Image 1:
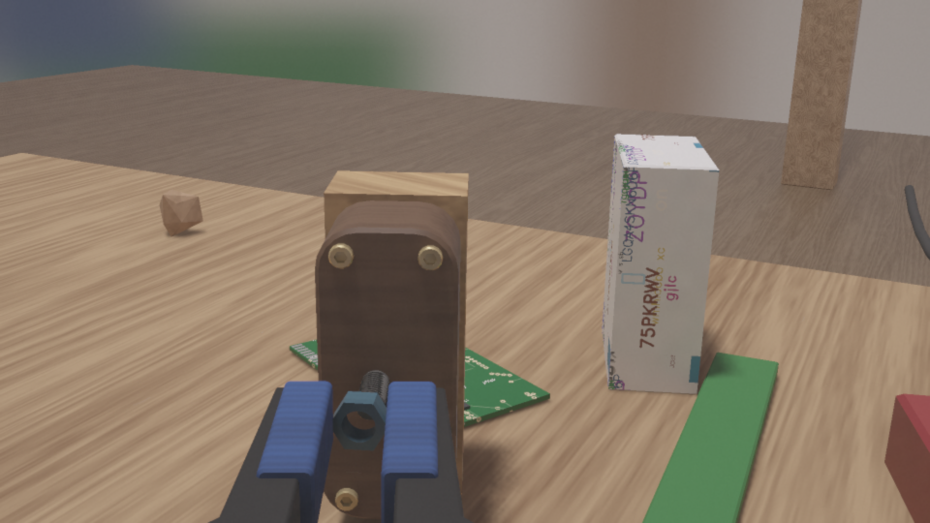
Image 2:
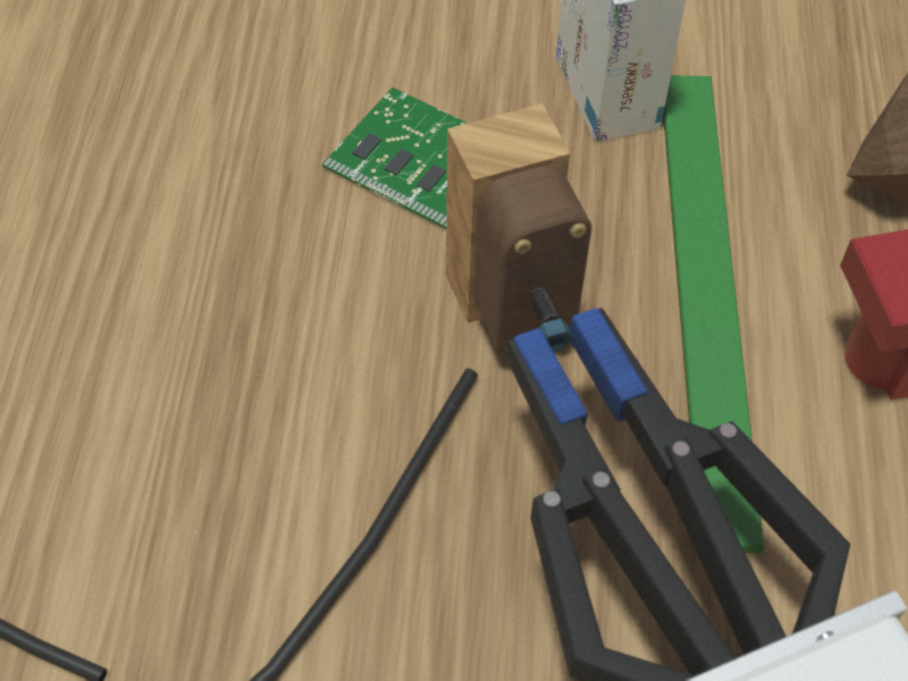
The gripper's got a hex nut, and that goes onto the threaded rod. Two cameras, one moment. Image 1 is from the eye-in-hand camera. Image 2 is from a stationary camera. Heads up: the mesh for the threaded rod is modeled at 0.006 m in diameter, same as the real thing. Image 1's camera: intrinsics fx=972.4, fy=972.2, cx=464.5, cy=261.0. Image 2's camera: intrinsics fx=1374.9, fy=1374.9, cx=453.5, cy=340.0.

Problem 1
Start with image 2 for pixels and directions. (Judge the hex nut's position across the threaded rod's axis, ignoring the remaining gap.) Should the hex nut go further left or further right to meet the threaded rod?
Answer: right
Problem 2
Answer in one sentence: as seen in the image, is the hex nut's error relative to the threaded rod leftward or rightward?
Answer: Its error is leftward.
